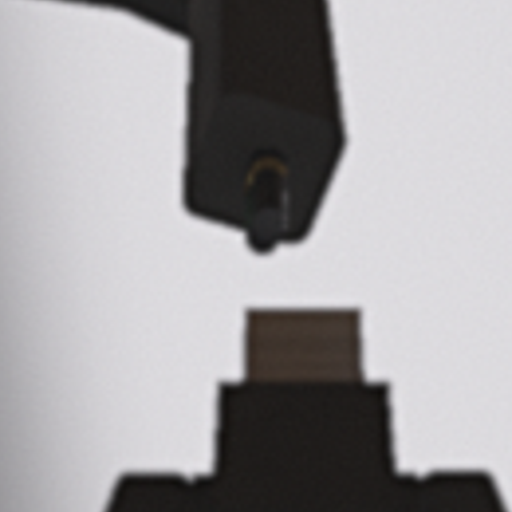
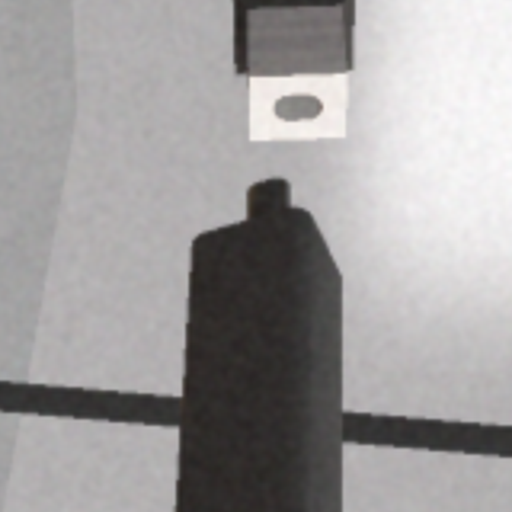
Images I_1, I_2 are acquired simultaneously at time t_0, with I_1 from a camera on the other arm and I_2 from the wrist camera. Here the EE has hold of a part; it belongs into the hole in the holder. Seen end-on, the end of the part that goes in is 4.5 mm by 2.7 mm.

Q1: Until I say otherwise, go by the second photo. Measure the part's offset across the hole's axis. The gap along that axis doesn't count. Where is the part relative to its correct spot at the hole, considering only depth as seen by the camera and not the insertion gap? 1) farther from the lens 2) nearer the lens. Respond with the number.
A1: 2
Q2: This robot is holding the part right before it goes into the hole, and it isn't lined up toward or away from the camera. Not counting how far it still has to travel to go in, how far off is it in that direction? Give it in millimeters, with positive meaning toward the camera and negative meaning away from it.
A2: +3 mm
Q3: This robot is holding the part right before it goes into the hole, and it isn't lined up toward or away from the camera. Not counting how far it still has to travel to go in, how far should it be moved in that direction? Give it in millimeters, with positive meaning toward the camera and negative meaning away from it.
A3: -3 mm
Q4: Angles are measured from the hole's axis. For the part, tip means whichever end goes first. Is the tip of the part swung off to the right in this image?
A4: Yes.
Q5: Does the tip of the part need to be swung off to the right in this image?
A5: No.
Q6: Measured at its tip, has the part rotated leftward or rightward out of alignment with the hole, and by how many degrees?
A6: Rightward, 2.4°
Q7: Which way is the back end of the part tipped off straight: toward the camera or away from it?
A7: The back end is tipped toward the camera.
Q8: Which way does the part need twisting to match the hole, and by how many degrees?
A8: Clockwise, 20.7°
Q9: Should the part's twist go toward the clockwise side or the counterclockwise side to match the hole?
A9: clockwise
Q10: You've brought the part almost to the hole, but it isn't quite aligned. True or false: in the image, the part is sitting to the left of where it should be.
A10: True
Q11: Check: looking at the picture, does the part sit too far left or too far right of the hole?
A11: Too far left
